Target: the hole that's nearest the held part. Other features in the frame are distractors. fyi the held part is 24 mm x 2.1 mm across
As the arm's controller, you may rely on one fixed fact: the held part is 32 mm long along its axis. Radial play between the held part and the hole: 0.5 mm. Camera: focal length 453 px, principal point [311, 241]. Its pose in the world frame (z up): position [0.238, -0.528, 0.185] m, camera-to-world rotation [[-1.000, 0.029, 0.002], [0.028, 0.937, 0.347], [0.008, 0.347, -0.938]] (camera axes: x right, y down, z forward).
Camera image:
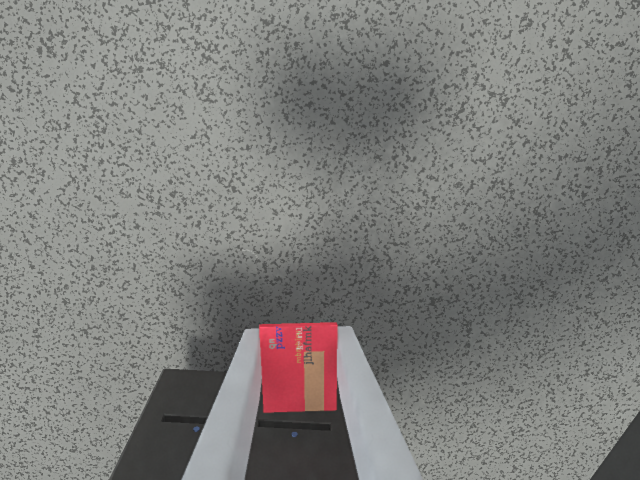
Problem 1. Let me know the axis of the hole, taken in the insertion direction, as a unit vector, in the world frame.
[0.10, 0.99, 0.00]

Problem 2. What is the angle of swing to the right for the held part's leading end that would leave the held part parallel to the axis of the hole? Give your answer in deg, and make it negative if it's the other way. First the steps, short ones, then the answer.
Leading end at [300, 409]
30 mm back along its center line: [298, 330]
If it were straight, that would be at [306, 331]
The difference has a component of 8.0 px to the left
At about 3.23 px/mm, that's 8.0 / 3.23 = 2.5 mm
Its rear end leans asin(2.5 / 30) = 5° that way, so its leading end points to the right
Answer: -5

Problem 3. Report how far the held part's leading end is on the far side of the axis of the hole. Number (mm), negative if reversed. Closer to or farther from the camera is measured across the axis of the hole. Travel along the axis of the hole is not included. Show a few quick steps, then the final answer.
Leading end at [300, 409], hole at [294, 424]
Gap along the axis ≈ 10.8 mm
Pushed straight in, it lands at [298, 435]
Its miss has a component of 10.1 px nearer to the camera
Scale that way ≈ 2.13 px/mm
Offset = 10.1 / 2.13 = 4.7 mm
Answer: -4.7

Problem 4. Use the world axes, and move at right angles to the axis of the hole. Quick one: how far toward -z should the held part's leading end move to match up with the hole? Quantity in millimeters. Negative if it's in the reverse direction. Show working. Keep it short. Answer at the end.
Move to the right ≈ -1.4 mm, along [-0.99, 0.10, 0.04]
Move further from the camera ≈ 4.7 mm, along [-0.04, 0.00, -1.00]
z: -1.4 × 0.04 + 4.7 × -1.0 = -4.8 mm
Answer: 4.8

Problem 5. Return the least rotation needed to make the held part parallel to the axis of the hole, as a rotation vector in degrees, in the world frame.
[-1, 0, -5]

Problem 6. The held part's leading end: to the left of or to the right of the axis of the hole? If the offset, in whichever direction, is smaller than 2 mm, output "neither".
neither

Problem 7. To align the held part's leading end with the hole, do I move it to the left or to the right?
Left

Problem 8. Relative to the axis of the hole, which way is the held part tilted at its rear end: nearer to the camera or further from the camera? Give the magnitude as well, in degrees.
1 degree further

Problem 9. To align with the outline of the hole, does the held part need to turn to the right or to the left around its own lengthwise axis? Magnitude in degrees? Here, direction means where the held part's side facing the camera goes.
2 degrees left
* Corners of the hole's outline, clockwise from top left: [259, 419], [330, 423], [330, 429], [258, 426]
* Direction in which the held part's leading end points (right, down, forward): [0.01, 0.94, 0.33]
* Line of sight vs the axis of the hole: 48 degrees
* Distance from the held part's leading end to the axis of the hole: 4.9 mm
